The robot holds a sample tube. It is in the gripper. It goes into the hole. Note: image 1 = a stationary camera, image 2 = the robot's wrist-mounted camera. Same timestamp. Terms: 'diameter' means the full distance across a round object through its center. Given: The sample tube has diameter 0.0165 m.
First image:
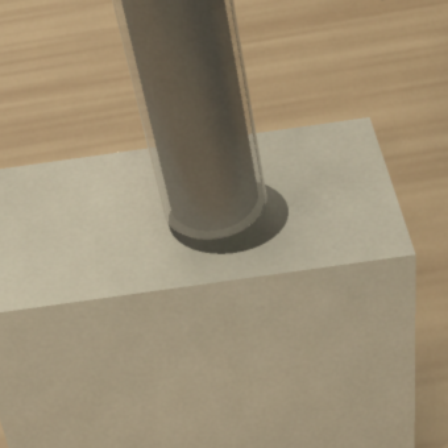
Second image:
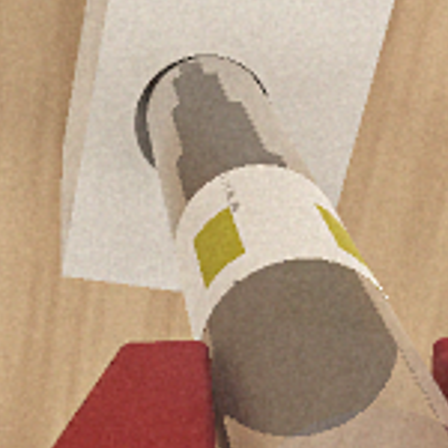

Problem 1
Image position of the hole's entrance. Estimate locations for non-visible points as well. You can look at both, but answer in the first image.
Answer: (228, 215)
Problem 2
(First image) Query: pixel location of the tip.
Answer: (216, 209)
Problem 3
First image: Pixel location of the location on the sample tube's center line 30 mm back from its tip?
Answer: (182, 44)
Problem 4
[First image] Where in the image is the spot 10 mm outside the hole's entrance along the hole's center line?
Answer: (221, 163)
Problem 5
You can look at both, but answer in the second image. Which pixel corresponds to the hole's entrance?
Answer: (203, 122)
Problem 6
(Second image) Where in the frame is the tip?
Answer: (205, 114)
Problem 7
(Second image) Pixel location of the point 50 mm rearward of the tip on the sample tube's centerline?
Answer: (261, 254)
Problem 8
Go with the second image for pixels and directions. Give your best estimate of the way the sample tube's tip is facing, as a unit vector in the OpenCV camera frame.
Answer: [-0.07, -0.40, 0.92]
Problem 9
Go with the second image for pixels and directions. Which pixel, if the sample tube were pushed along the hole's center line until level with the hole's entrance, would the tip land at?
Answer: (204, 110)
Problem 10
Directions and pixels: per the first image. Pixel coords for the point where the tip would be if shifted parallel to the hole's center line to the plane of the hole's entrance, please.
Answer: (217, 217)
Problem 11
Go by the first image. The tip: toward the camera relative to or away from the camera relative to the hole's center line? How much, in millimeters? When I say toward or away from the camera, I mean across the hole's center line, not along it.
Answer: Toward, 0.2 mm
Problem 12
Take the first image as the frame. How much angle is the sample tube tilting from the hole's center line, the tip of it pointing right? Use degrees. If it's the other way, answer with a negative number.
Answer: 3
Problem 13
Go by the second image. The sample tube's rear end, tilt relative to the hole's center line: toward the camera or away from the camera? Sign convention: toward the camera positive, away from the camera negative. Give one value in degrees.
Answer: 3
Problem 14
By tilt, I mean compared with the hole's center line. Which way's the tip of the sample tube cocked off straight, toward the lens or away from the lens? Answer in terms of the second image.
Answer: Away
